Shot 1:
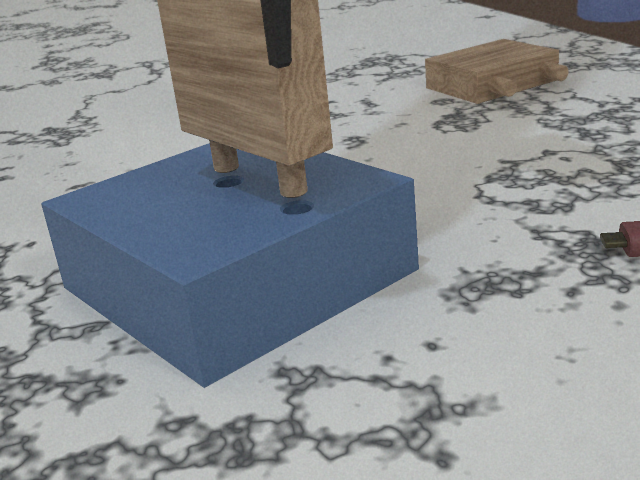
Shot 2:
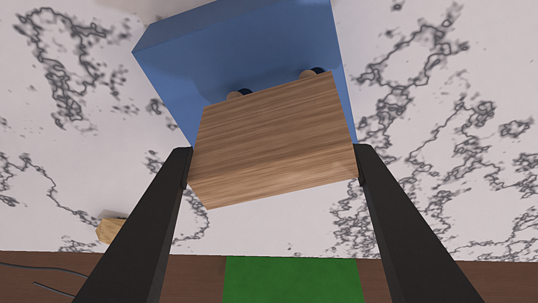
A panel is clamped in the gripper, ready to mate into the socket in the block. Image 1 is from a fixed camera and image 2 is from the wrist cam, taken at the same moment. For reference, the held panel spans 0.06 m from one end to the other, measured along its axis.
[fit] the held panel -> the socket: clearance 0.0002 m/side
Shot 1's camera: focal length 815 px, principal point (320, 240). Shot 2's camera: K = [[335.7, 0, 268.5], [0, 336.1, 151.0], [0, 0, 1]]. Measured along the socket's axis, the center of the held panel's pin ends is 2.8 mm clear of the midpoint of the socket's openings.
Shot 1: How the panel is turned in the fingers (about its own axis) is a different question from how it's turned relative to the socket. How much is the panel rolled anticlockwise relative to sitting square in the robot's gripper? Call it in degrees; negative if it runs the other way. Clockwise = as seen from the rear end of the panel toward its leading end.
17

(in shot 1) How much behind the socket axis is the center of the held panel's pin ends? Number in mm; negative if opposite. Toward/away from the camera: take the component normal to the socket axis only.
4.6

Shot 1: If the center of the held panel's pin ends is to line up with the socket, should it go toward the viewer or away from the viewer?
Toward

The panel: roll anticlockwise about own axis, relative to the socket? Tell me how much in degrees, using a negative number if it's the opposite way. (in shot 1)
0

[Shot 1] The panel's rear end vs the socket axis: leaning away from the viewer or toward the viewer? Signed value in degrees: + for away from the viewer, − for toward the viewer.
0
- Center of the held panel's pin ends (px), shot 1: (258, 180)
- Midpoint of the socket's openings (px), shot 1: (261, 193)
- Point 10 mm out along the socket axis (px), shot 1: (256, 164)
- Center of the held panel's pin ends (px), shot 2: (270, 88)
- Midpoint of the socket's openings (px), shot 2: (279, 87)
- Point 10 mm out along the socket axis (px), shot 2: (280, 98)
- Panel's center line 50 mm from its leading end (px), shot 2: (272, 160)
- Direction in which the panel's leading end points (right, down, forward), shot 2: [-0.01, -0.67, 0.74]
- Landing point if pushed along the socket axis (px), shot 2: (270, 84)
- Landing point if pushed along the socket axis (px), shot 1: (260, 188)
